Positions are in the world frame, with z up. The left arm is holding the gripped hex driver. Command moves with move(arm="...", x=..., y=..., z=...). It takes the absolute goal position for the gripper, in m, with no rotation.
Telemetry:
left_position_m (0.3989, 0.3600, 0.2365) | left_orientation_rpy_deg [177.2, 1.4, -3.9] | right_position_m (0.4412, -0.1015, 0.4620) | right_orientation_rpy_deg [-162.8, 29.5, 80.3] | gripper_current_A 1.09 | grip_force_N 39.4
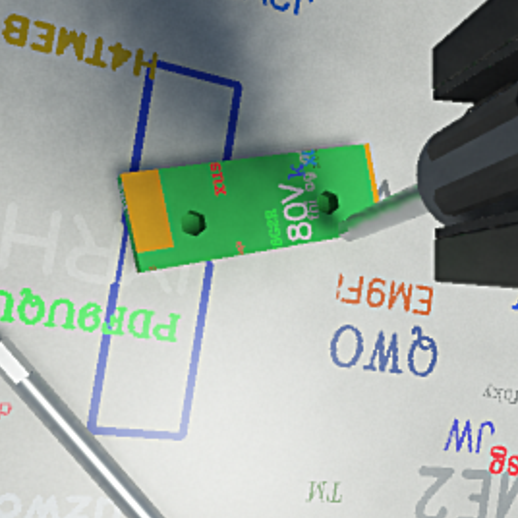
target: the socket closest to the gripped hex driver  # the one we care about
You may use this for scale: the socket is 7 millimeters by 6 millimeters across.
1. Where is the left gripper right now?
(0.3989, 0.3600, 0.2365)
